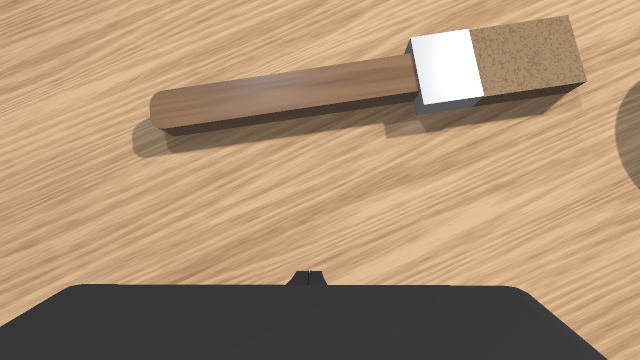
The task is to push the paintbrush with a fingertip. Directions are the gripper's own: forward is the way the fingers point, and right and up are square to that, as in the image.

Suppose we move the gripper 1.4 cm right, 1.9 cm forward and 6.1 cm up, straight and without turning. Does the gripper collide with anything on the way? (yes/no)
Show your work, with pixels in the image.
Path of the gripper's tip: [309, 278] to [340, 132]
Height above the table: 0.7 cm to 0.7 cm
Nothing is in the way.
Answer: no

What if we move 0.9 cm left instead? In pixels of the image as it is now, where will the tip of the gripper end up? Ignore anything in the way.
[289, 278]
